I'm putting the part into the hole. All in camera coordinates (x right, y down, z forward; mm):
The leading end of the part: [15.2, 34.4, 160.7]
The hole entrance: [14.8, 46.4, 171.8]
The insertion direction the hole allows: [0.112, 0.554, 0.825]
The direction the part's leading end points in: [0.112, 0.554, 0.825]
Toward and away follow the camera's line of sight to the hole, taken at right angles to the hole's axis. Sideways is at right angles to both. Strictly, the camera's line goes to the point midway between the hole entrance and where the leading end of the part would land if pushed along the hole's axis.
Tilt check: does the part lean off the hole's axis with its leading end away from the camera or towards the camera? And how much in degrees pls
0 degrees

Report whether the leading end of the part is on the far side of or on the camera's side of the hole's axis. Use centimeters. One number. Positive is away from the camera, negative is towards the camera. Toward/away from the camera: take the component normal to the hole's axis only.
0.4

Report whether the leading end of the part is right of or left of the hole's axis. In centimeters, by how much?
0.2 cm right
